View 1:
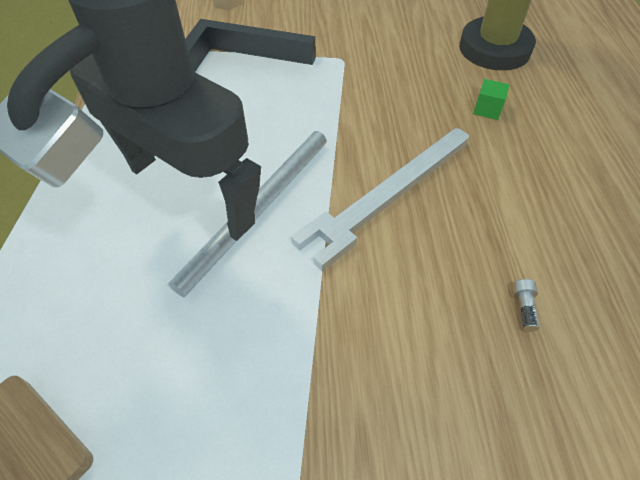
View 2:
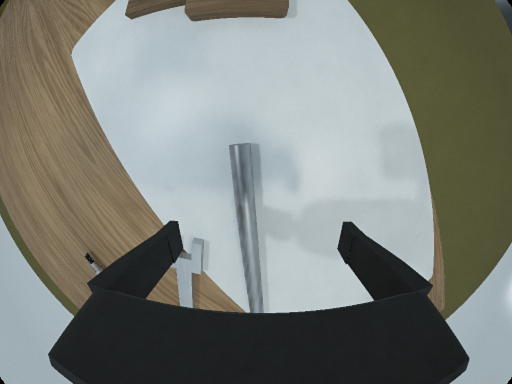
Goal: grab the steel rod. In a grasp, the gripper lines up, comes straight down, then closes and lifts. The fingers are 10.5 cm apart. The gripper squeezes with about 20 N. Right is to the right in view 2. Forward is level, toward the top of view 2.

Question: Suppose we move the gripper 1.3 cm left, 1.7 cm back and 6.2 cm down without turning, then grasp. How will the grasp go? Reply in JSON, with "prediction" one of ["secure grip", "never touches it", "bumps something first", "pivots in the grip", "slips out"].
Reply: {"prediction": "secure grip"}
